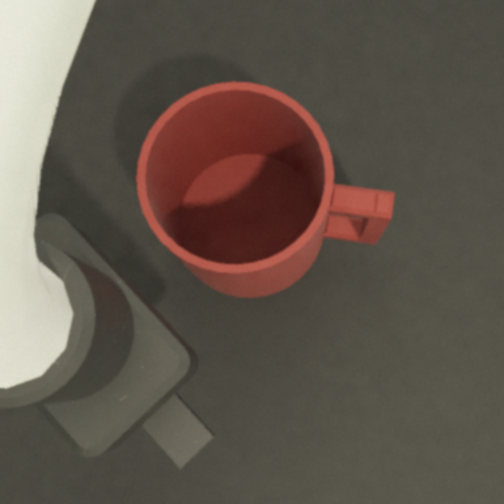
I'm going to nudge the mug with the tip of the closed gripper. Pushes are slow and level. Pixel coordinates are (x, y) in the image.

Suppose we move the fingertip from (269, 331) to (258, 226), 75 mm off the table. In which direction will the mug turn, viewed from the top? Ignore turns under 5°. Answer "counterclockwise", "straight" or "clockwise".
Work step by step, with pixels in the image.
In the image, it goes mostly up.
The center of mass is at (256, 207). Projected to the push's height, it's at (252, 192).
The push's line passes through the center of mass.
Pushing up, through the center of mass, slides it with almost no turn.
Answer: straight
